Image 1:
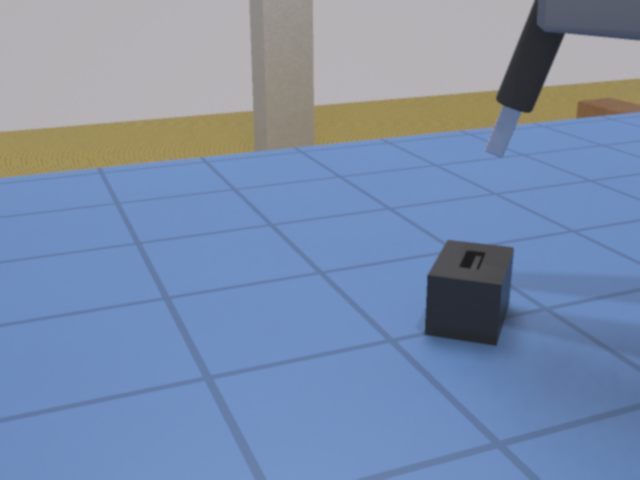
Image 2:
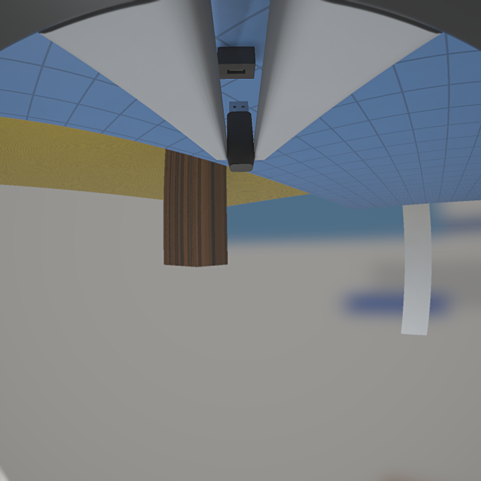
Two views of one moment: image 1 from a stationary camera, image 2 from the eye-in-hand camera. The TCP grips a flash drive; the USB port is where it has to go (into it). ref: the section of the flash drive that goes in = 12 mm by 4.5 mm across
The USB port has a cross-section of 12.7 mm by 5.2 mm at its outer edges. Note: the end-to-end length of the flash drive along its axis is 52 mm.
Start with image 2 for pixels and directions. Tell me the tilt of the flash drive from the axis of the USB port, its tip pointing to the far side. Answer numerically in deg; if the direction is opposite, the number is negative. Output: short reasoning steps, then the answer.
If it were straight, the flash drive would be seen about 59° from end-on
It's seen about 41° from end-on
Its tail end leans 59 - 41 = 18° to the near side, so its tip points to the far side
Final answer: 18
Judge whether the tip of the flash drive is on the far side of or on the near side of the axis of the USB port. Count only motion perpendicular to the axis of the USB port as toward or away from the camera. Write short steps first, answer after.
Image 2: tip at [238, 103], USB port at [236, 71]
Image 1: tip at [496, 148], USB port at [472, 259]
Let g be the gap along the axis, d the offset away from image 2's camera, and s the offset to the right in image 2
s ≈ 1.1 mm
In image 2 it looks 21.2 mm out along the axis: 0.79 g + 0.62 d = 21.2
In image 1 it looks 3.8 mm across the axis (right is positive): -0.99 d - 0.12 s = 3.8
Solving: g = 30.0 mm, d = -4.0 mm
Final answer: Near side
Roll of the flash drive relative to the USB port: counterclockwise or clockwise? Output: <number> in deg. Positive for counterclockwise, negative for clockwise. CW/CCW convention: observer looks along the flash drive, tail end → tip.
1
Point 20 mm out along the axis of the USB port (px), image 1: [477, 185]
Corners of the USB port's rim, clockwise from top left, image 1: [466, 250], [486, 252], [478, 269], [458, 267]
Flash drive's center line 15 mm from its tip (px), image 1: [519, 90]
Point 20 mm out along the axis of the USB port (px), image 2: [236, 94]
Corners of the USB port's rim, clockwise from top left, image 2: [227, 69], [245, 69], [245, 73], [227, 74]
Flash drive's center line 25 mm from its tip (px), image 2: [239, 131]
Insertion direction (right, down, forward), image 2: [-0.02, -1.00, 0.03]
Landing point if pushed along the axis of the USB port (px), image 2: [237, 68]
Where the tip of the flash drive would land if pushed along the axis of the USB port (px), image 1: [487, 262]
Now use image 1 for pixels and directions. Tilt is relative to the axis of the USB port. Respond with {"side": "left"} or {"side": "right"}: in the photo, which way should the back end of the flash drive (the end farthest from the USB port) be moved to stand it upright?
{"side": "left"}
